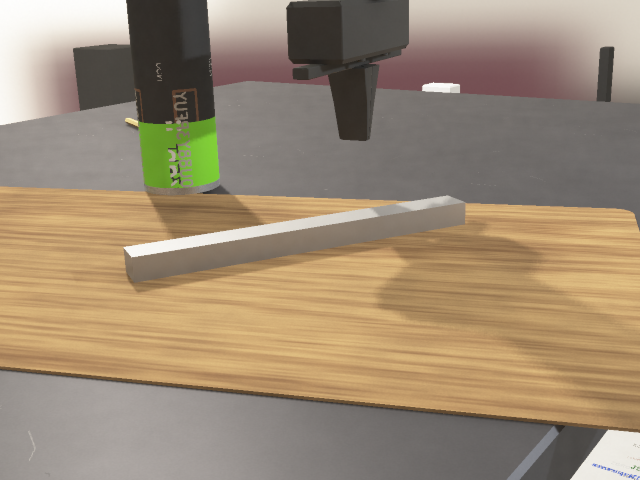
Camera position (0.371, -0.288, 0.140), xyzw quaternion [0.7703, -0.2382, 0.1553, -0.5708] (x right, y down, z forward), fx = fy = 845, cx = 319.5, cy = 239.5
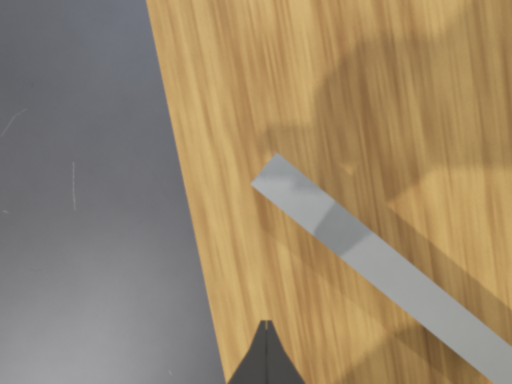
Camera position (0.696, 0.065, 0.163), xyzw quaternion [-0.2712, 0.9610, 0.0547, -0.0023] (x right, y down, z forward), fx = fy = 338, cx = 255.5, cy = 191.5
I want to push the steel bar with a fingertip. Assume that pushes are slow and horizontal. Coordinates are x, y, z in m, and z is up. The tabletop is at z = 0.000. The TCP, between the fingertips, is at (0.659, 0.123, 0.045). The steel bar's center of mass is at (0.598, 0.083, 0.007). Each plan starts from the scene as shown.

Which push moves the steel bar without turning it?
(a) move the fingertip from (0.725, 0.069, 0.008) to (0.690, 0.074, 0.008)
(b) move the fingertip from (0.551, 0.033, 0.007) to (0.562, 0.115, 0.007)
(a)

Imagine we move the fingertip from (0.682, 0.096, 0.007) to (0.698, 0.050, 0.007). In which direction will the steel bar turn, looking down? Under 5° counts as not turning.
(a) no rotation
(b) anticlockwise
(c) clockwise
c

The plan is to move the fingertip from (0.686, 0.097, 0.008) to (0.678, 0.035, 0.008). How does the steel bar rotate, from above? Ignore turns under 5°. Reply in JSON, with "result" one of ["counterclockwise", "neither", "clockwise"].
{"result": "clockwise"}

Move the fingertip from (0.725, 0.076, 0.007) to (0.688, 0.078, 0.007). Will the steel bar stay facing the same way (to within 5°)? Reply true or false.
true

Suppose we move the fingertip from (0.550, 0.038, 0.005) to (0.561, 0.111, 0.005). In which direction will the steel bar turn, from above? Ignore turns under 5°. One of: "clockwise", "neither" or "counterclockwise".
clockwise

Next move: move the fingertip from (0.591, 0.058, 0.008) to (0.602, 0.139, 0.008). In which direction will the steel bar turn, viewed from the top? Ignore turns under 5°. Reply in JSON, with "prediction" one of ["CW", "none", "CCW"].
{"prediction": "CW"}

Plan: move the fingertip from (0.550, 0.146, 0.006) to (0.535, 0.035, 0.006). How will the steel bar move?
It slides, and turns counterclockwise by about 35° (seen from above).

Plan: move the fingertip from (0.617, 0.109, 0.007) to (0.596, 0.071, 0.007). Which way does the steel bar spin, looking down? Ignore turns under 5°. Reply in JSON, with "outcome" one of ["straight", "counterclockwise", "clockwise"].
{"outcome": "clockwise"}
